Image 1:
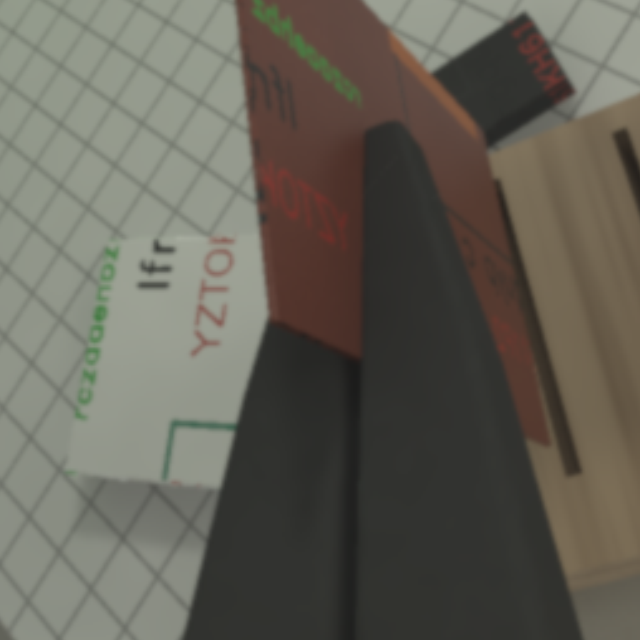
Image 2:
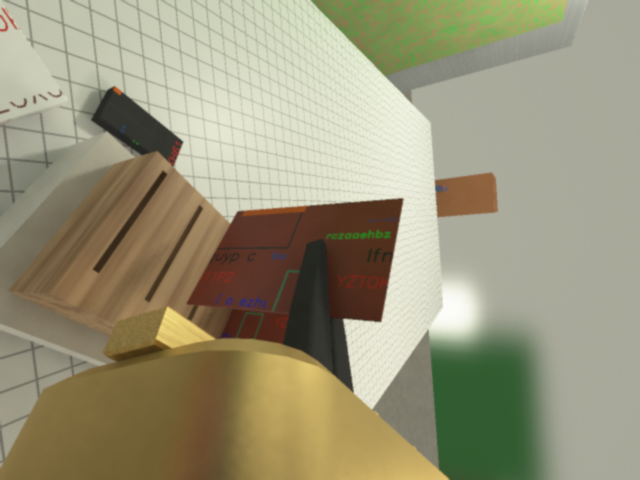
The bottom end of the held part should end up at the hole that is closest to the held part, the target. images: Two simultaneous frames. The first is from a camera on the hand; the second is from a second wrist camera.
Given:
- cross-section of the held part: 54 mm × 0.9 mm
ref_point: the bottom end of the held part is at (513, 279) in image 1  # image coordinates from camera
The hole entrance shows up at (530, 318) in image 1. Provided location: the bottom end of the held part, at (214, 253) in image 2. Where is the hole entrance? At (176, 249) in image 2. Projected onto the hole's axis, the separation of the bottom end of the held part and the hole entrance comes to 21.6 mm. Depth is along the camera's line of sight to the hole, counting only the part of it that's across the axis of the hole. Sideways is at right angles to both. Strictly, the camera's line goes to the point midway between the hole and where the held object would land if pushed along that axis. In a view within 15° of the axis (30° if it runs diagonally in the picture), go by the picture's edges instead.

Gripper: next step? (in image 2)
Tilt the held part's tail end 3 degrees to the near side, pivoting on its tip. Roll it 3 degrees counterclockwise, as seen from its tail end. Shift the held part 2.8 mm toward the top of the picture and 4.4 mm to the near side. Then push it straight in.
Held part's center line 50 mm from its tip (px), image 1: (390, 178)
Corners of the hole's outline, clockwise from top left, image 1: (485, 182), (499, 177), (582, 473), (566, 478)
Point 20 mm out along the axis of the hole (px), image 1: (488, 293)
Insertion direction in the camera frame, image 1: [0.47, 0.35, 0.81]
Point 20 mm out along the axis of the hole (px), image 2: (204, 248)
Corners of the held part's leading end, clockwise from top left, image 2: (236, 213), (237, 214), (188, 301), (187, 300)
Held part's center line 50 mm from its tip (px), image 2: (306, 252)
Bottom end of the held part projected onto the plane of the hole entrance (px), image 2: (184, 254)
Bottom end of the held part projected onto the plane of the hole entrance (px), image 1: (556, 306)
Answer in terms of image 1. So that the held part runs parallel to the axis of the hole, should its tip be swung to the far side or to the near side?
Near side
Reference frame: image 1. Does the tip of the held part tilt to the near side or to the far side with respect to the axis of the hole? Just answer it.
Far side
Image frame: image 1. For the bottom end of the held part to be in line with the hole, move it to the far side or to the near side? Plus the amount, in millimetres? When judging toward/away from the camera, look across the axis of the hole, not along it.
Far side, 3.2 mm
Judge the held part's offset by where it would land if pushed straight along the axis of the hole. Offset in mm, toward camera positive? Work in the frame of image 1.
3.2 mm
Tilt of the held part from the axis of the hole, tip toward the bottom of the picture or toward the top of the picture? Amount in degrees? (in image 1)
Down, 3 degrees
